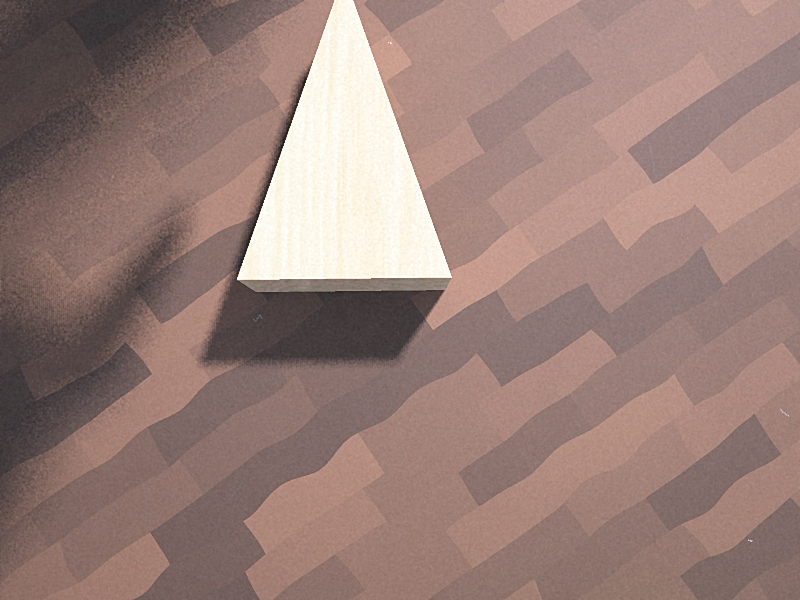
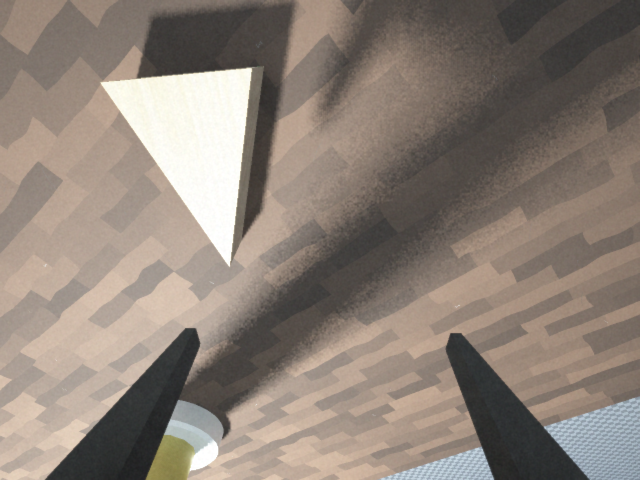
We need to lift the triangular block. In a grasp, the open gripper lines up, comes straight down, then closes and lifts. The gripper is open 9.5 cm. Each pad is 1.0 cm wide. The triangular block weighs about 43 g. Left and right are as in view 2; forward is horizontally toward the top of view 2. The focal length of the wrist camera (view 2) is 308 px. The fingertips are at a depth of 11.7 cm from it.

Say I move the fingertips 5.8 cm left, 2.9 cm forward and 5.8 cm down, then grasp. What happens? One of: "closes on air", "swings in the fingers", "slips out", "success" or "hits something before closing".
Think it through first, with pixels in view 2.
Open fingertips: (111, 203) and (302, 206)
Their height above the table: 2.0 cm
Way in: clear.
The fingers overlap it by 0.6 cm from their tips.
Width at the pads: 2.5 cm
Once gripped, the pads press on it about 20° from head-on.
Weight: about 43 g
Center of mass: (207, 146), 2.7 cm horizontally from the middle of where it's gripped
The pads can hold that.
Answer: success

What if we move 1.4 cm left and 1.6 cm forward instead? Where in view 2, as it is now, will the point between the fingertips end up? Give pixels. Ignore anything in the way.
(282, 307)

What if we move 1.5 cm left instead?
(281, 337)

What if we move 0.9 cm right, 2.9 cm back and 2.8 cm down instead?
(340, 335)

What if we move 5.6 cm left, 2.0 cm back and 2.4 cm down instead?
(206, 326)

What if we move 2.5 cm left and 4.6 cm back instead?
(268, 406)

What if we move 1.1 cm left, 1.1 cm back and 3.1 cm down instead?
(299, 303)

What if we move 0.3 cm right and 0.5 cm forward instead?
(330, 328)
